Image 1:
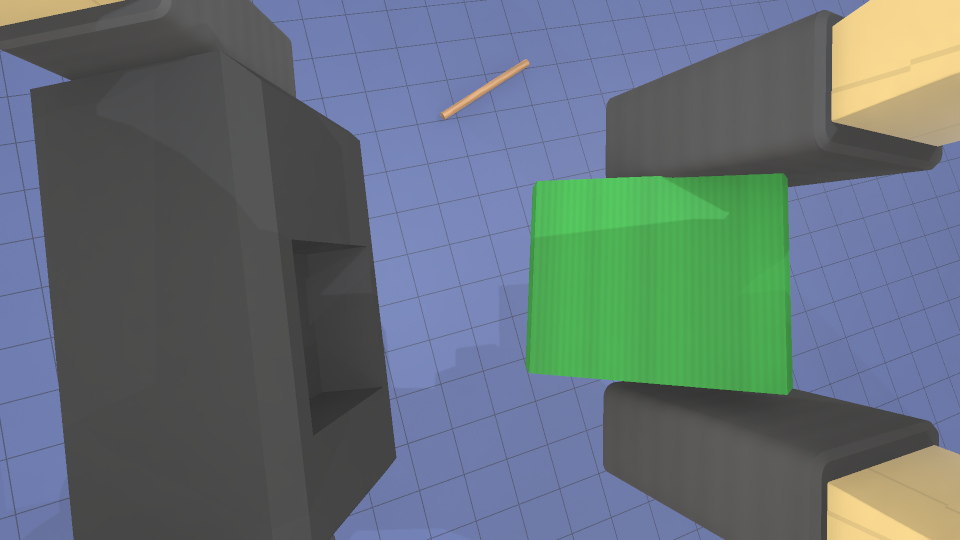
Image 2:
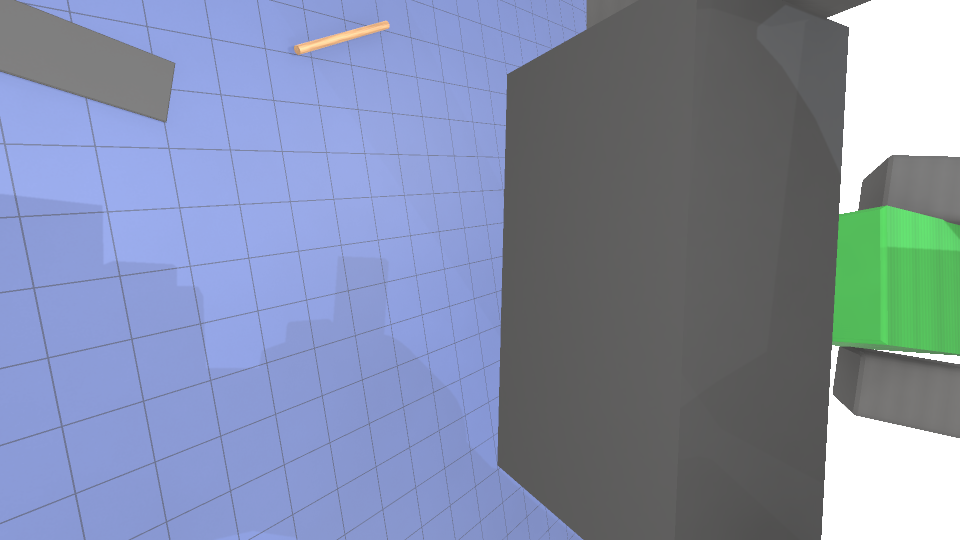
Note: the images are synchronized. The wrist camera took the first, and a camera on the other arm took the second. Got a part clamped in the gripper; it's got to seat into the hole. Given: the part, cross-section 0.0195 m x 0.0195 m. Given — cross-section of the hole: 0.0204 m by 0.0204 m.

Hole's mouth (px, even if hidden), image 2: [718, 298]
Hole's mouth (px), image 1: [344, 324]
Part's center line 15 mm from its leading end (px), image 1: [680, 286]

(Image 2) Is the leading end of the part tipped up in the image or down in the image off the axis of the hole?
Up

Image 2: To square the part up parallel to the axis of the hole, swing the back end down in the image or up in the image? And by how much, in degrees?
9° up
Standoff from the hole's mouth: 25.3 mm
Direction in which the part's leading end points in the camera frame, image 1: [-0.95, -0.01, 0.32]
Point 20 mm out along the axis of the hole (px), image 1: [503, 307]

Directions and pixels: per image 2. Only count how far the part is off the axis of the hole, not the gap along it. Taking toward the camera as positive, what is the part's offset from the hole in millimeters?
-1.4 mm

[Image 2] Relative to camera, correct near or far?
Near
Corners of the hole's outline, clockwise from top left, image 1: [291, 239], [367, 246], [383, 386], [313, 435]
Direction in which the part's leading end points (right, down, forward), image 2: [-0.94, -0.14, -0.31]

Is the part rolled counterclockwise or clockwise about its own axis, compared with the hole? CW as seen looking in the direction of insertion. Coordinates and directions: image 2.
Clockwise

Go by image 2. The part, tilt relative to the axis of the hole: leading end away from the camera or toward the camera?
Away

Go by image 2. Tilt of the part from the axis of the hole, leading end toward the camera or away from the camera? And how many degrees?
9° away

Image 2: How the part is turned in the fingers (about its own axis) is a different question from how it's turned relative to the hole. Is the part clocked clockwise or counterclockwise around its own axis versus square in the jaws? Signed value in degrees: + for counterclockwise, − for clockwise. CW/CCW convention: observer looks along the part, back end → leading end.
-8
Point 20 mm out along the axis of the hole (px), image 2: [807, 293]
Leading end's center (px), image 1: [546, 283]
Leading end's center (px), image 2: [817, 277]
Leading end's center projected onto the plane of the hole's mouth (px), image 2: [707, 280]
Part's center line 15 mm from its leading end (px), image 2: [883, 289]
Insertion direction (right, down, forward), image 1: [-0.98, 0.12, 0.15]
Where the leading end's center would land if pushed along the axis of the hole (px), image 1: [348, 306]

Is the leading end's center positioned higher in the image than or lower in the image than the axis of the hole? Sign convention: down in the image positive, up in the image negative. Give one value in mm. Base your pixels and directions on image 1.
-2.3

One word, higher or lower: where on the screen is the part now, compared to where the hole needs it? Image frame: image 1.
higher
